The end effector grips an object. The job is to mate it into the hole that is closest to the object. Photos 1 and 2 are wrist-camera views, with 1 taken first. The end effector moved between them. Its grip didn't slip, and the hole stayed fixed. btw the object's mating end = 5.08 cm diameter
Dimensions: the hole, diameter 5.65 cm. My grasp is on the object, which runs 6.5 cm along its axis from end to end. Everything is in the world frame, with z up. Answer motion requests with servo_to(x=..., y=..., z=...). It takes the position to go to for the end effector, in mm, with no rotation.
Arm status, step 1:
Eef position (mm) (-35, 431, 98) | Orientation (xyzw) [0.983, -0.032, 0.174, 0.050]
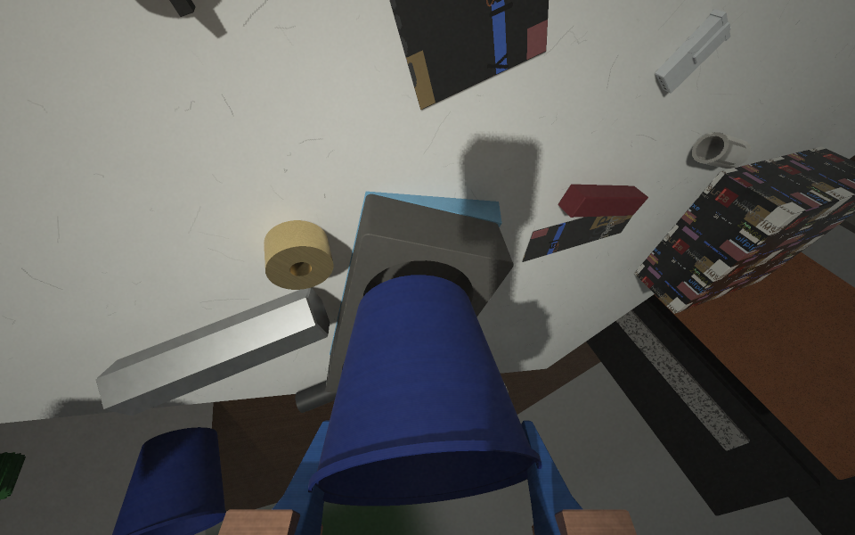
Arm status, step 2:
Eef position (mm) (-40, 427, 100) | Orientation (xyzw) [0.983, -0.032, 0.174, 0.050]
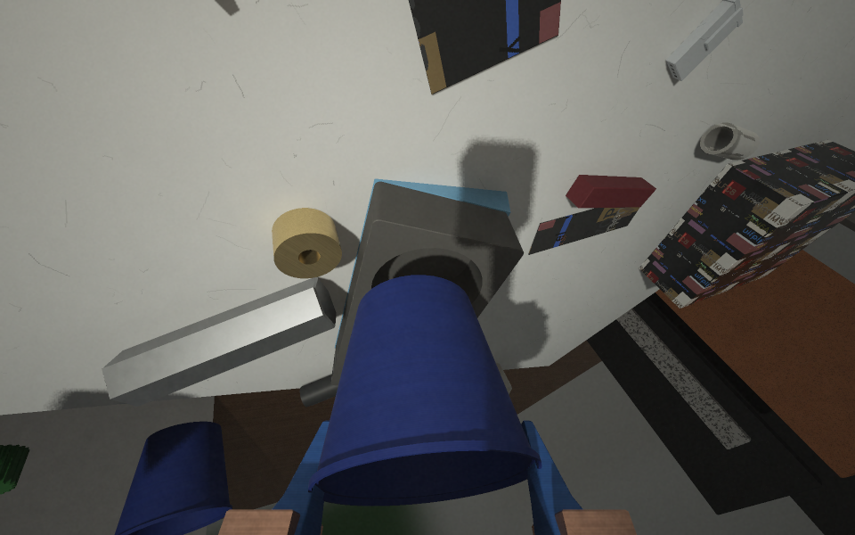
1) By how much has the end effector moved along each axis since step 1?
(-5, -4, 2)

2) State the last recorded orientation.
[0.983, -0.032, 0.174, 0.050]
